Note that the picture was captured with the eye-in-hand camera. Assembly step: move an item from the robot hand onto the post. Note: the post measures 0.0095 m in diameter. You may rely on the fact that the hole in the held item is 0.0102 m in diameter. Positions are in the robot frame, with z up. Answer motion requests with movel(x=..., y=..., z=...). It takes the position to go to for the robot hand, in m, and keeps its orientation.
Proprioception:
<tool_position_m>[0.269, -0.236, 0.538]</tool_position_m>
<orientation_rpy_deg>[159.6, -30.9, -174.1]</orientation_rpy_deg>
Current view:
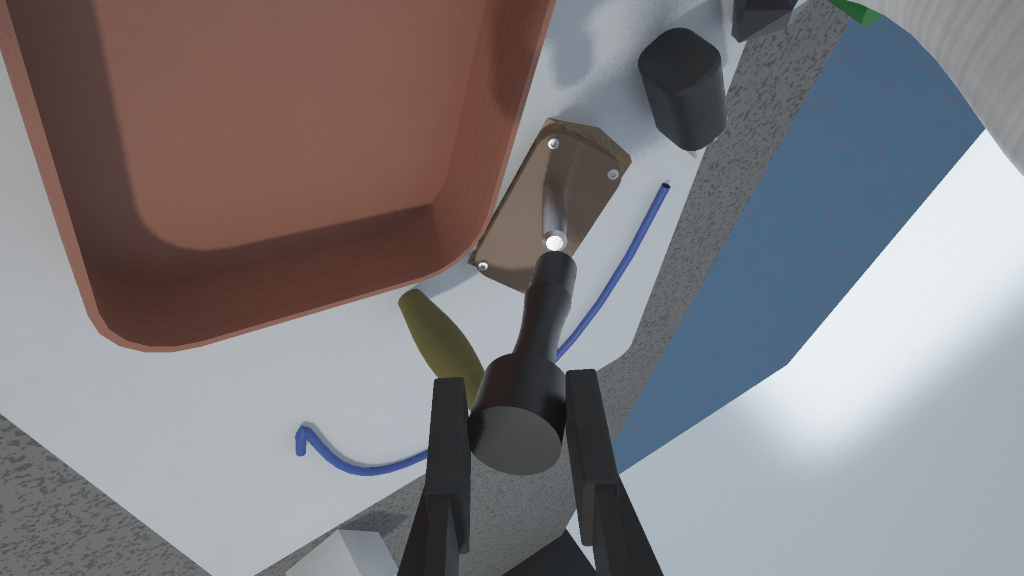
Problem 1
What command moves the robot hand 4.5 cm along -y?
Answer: movel(x=0.269, y=-0.281, z=0.538)
